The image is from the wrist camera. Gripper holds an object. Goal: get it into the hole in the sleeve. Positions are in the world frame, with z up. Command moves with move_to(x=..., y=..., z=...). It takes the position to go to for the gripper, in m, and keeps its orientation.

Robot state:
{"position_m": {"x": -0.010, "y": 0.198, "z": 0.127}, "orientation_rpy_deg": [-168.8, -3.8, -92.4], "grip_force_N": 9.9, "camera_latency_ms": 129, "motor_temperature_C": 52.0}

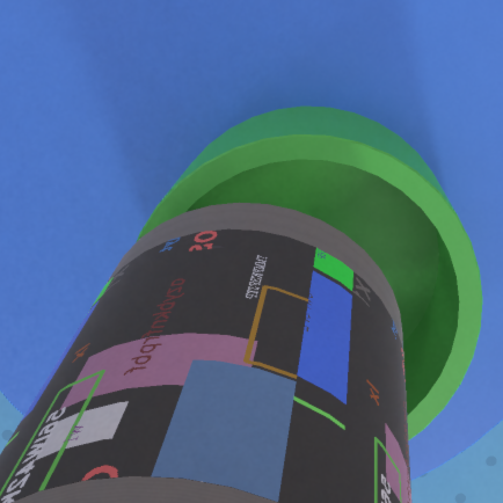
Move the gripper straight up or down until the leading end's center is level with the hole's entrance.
move_to(x=-0.010, y=0.198, z=0.120)
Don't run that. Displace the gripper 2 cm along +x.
move_to(x=0.010, y=0.198, z=0.127)
